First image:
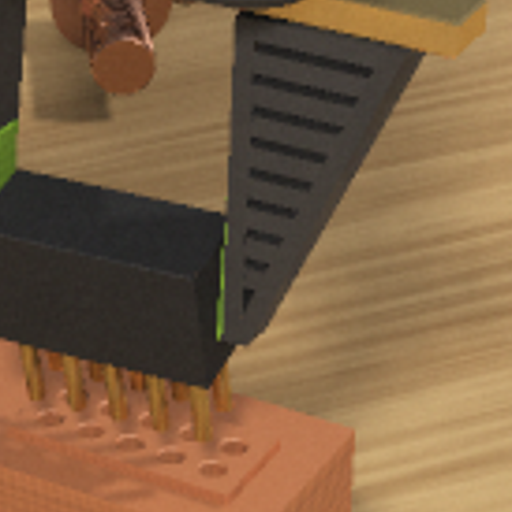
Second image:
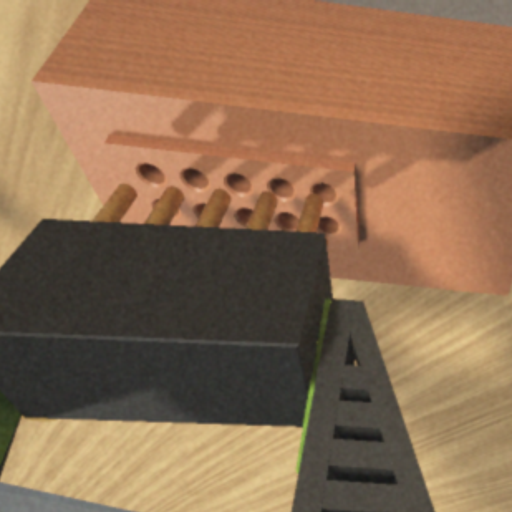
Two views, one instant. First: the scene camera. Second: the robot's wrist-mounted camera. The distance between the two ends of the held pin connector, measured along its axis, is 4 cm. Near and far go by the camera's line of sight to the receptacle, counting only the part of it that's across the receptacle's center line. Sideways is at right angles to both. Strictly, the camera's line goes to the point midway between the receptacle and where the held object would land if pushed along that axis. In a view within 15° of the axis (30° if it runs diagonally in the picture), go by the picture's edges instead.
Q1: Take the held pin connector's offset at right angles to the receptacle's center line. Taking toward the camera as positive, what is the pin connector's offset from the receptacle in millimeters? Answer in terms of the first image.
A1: 3.7 mm
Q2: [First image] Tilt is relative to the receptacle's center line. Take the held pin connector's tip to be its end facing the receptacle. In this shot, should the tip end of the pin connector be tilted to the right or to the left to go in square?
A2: It should be tilted to the left.
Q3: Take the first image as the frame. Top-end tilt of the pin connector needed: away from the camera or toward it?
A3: The top end needs tilting 9° away from the camera.
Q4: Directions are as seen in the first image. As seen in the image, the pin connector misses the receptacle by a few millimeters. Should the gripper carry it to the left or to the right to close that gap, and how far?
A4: To the right, 2.1 mm
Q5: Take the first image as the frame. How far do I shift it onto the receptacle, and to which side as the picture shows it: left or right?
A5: 2.1 mm to the right
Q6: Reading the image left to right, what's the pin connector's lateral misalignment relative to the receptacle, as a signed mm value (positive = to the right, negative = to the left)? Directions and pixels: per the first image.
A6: -2.1 mm
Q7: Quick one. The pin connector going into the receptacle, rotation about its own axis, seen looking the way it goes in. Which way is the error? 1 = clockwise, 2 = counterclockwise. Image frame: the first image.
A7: 2
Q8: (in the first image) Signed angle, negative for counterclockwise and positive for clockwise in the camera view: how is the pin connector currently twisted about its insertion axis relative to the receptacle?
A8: -2°
